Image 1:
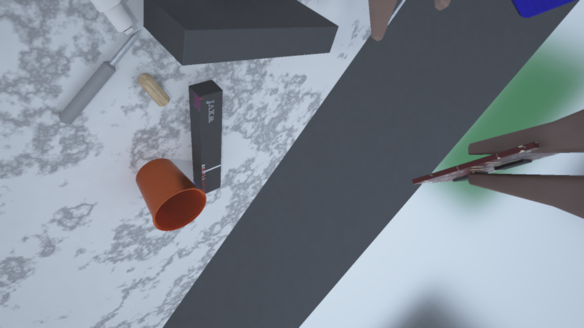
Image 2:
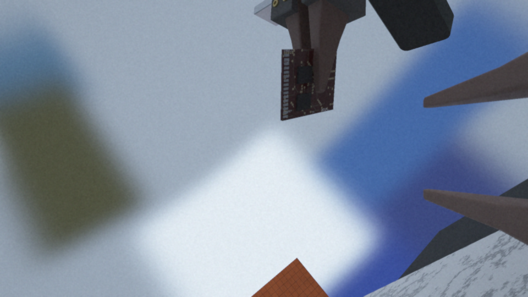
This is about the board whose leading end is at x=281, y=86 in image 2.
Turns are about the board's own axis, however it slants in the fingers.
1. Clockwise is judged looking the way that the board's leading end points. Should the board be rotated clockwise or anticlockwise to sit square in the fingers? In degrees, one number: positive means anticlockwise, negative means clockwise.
-18
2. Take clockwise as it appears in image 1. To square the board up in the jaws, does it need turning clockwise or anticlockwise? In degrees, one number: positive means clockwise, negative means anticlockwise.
18
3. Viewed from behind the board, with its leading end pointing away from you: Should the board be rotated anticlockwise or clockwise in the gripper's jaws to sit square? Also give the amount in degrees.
Clockwise, 18°
